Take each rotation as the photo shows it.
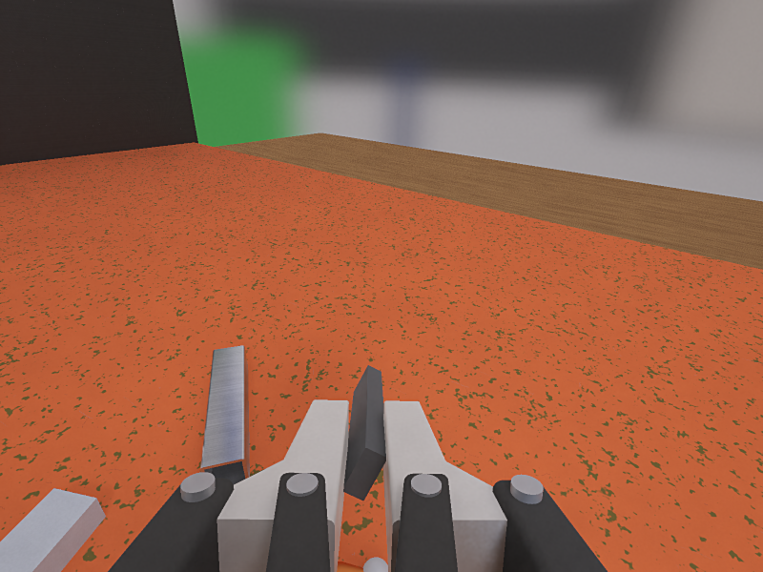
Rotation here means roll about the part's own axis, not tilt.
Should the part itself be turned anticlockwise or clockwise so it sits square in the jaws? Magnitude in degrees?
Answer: anticlockwise, 26°
